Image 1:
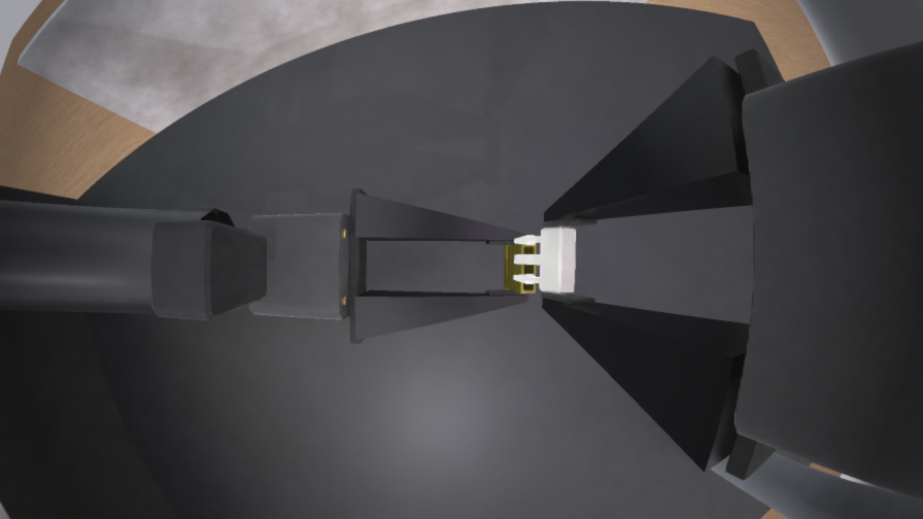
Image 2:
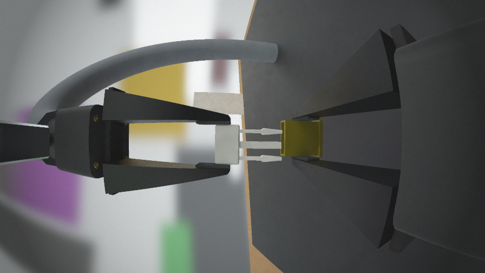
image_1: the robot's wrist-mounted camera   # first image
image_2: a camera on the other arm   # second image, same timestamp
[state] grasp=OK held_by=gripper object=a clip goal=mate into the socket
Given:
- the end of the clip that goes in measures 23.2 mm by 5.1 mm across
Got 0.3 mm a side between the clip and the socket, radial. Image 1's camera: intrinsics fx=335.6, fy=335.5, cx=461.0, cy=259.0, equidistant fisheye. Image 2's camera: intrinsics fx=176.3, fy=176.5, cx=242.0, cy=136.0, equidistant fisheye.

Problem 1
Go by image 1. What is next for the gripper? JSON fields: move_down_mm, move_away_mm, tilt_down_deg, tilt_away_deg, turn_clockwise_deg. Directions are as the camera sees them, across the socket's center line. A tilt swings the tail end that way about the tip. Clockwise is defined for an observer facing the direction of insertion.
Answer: {"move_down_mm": 4.5, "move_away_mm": 7.2, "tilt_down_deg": 0, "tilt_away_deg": -10, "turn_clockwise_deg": -1}
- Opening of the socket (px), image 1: [528, 268]
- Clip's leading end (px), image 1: [518, 259]
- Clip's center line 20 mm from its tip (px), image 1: [537, 259]
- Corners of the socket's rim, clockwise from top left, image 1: [523, 245], [534, 246], [533, 290], [523, 290]
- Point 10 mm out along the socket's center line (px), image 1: [534, 269]
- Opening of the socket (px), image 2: [282, 138]
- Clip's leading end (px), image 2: [281, 145]
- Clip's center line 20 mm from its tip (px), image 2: [252, 144]
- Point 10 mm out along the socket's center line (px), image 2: [270, 138]
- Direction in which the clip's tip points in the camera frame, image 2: [1.00, 0.02, 0.02]
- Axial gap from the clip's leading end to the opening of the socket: 4.2 mm
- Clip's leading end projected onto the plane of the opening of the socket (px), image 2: [286, 145]
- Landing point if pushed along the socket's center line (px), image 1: [516, 259]
